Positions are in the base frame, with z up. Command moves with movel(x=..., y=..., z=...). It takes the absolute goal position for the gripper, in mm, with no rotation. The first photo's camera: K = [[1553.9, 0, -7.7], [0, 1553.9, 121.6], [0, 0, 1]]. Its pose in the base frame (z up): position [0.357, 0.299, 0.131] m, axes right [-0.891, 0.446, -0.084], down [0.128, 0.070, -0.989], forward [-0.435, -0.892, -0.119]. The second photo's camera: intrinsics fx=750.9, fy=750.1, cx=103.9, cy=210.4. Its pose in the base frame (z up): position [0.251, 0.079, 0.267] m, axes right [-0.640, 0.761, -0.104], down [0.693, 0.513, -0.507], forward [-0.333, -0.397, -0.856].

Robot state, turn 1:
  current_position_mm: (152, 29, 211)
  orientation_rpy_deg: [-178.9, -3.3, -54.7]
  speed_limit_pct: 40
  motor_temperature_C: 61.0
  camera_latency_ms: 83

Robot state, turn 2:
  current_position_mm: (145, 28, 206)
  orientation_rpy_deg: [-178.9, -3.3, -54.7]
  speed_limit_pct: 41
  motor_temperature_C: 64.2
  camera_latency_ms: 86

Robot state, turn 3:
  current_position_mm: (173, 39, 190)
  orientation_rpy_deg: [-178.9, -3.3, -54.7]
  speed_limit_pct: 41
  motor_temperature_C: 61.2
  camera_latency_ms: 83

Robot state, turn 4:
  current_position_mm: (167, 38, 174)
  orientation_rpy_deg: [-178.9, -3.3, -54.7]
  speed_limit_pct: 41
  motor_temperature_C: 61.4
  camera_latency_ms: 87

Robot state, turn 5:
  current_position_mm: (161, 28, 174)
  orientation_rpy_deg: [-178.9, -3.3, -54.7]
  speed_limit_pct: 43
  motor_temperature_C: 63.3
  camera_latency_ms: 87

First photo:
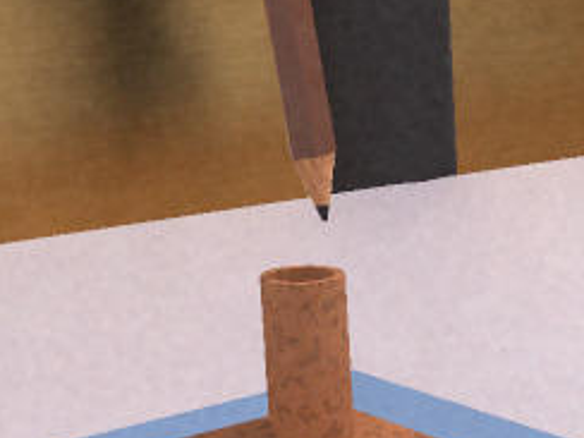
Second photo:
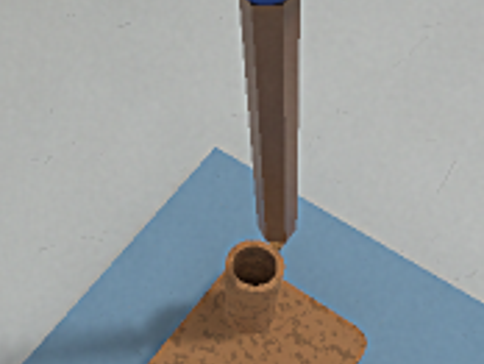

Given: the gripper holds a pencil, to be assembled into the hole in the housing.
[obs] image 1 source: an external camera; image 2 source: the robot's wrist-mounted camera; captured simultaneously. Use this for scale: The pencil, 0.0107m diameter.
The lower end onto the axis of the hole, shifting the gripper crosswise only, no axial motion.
movel(x=164, y=23, z=174)
